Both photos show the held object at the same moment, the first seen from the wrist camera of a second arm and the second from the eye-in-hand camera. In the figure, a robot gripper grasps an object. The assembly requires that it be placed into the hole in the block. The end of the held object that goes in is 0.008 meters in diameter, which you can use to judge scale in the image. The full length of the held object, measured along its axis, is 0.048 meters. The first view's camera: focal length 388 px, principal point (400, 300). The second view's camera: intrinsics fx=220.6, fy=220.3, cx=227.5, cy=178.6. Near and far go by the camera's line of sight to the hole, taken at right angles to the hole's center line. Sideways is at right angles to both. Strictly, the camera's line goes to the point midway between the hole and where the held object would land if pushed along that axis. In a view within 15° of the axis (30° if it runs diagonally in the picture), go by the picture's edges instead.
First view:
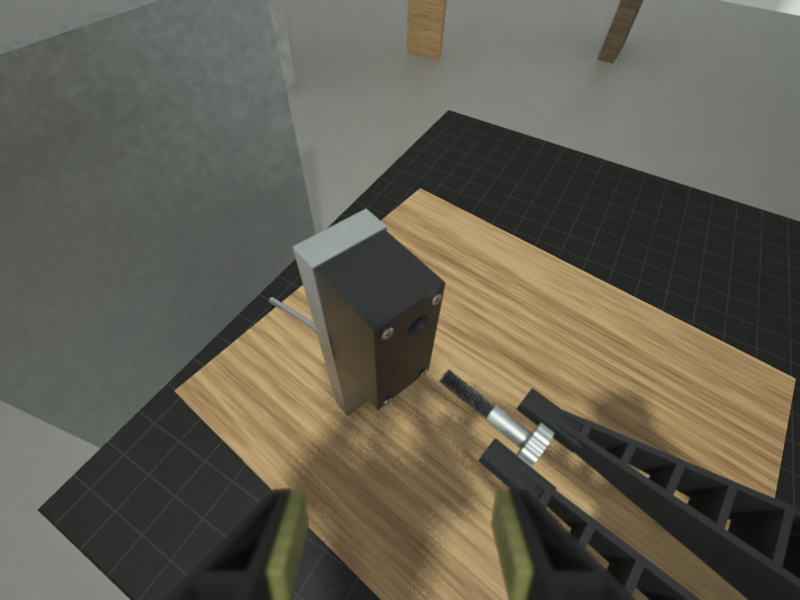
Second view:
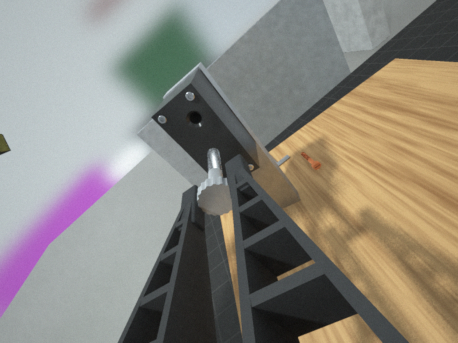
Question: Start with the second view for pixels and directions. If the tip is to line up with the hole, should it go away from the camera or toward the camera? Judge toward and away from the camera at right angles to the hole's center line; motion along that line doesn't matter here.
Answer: Toward
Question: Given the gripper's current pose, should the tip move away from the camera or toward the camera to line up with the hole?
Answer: Toward
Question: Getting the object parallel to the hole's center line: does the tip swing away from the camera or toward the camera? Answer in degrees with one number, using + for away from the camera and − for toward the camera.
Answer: -6
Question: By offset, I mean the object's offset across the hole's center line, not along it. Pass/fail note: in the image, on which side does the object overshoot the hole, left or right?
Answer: Right
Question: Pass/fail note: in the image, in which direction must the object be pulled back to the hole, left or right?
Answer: Left
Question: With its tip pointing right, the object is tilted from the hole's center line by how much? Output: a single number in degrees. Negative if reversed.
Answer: -5
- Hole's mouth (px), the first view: (417, 325)
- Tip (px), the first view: (444, 375)
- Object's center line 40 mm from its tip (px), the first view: (522, 437)
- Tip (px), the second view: (213, 153)
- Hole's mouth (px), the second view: (195, 119)
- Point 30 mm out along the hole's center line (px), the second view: (188, 141)
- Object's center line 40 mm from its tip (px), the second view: (216, 189)
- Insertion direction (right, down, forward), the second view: [0.02, -0.62, 0.78]
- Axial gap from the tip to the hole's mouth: 18.5 mm
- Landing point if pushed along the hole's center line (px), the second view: (215, 139)
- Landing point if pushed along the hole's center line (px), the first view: (416, 347)
